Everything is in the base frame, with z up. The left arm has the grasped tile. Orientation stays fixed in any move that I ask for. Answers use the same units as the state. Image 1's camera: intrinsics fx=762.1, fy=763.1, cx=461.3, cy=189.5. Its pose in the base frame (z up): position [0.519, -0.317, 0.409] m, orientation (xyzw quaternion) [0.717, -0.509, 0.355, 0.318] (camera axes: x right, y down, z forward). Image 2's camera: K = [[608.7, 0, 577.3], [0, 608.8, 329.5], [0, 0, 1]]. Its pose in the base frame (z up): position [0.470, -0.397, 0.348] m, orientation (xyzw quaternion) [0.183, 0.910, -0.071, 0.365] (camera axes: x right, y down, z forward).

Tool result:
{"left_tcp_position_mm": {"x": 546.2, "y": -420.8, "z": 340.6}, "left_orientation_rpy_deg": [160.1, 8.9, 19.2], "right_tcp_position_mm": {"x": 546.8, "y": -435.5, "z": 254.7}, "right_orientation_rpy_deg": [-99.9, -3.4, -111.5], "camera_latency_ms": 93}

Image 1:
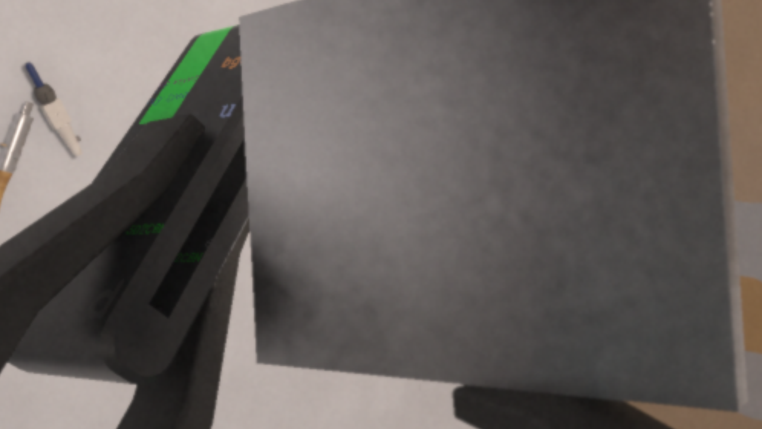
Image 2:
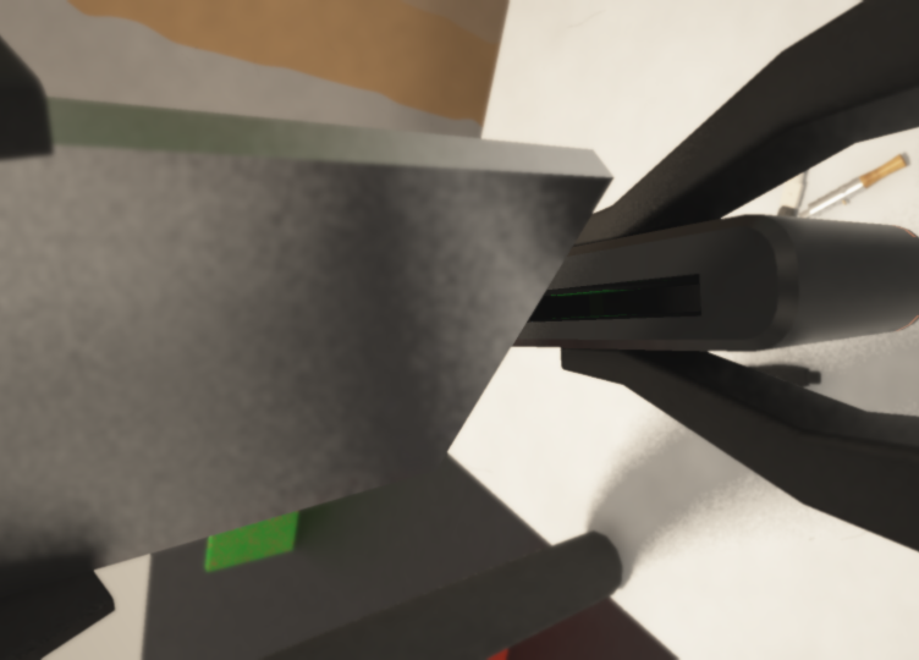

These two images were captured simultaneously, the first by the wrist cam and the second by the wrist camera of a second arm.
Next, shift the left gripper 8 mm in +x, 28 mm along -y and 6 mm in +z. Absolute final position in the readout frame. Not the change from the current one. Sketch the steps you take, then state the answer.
Now at {"x": 546.2, "y": -420.8, "z": 340.6}
Move by {"x": 8.0, "y": -28.0, "z": 6.0}
x: 546.2 + 8.0 = 554.2
y: -420.8 - 28.0 = -448.8
z: 340.6 + 6.0 = 346.6
Final answer: {"x": 554.2, "y": -448.8, "z": 346.6}

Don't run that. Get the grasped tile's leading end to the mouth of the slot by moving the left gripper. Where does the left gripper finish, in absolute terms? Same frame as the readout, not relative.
{"x": 550.2, "y": -429.9, "z": 322.2}
